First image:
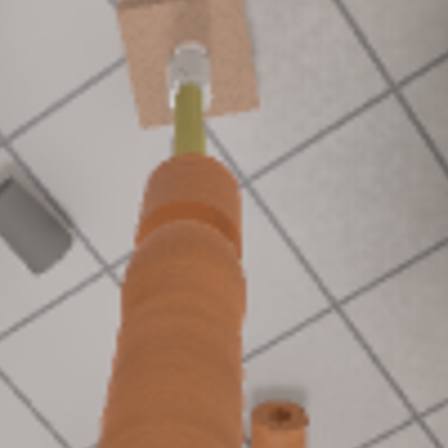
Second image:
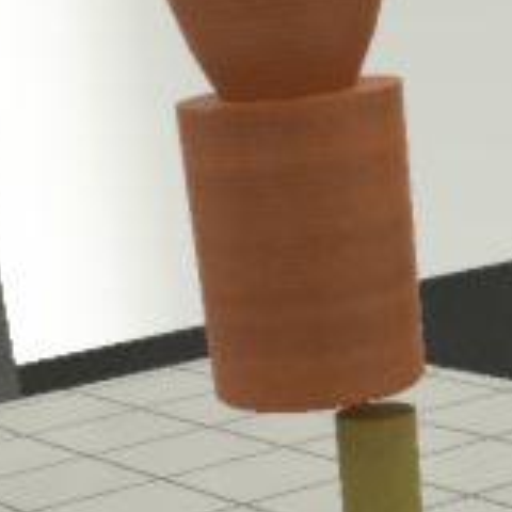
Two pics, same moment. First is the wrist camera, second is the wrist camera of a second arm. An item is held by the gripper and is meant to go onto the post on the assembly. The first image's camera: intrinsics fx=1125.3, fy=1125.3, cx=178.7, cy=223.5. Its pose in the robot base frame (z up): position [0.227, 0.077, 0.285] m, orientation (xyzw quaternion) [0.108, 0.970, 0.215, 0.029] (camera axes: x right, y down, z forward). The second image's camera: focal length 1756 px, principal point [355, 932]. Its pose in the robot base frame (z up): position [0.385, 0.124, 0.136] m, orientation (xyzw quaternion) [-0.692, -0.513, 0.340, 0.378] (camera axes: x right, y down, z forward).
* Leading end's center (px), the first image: [192, 197]
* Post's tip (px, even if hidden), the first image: [188, 214]
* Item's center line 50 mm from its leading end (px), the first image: [179, 342]
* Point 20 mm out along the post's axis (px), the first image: [188, 266]
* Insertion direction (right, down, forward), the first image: [0.01, -0.42, 0.91]
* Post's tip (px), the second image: [375, 411]
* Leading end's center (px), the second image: [320, 384]
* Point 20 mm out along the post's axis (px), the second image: [354, 139]
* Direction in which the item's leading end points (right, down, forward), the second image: [0.10, 0.85, 0.51]
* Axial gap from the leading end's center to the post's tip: 2.4 mm
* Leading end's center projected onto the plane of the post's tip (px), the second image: [323, 414]
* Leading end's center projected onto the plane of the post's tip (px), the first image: [192, 192]
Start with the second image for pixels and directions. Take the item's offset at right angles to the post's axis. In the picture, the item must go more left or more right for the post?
More right
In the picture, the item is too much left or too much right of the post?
Too much left
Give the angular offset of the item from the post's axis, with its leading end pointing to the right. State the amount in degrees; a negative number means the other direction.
+1
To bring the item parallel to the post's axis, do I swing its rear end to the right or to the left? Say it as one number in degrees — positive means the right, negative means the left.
+1
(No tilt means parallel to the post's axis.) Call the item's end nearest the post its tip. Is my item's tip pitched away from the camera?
Yes.
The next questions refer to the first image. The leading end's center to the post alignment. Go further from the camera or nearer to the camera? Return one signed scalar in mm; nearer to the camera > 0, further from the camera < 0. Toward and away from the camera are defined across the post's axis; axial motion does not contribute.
-4.2
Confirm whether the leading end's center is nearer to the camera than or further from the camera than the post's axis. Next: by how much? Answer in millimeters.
Nearer, 4.2 mm
